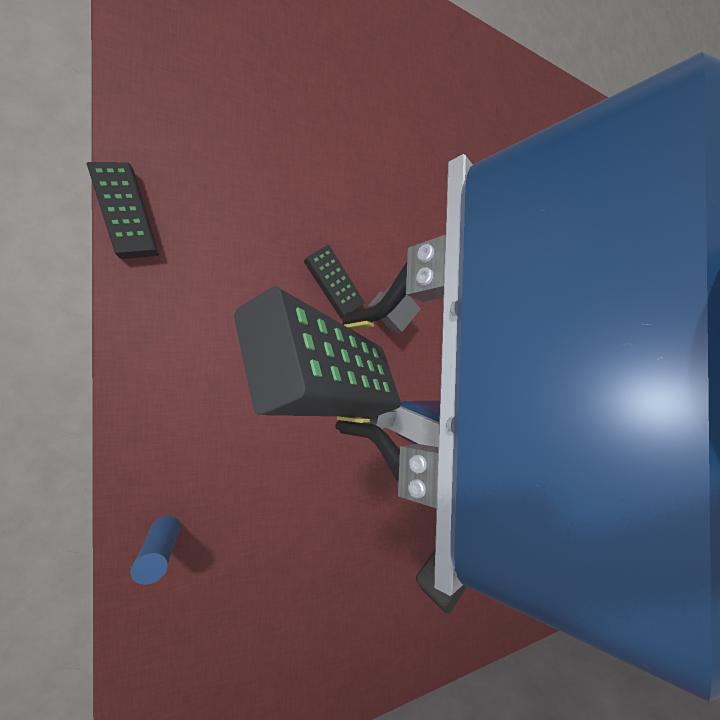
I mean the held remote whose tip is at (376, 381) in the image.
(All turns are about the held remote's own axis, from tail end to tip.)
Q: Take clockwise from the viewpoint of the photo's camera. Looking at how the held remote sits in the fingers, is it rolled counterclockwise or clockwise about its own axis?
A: counterclockwise
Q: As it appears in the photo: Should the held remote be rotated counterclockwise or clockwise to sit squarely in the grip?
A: clockwise
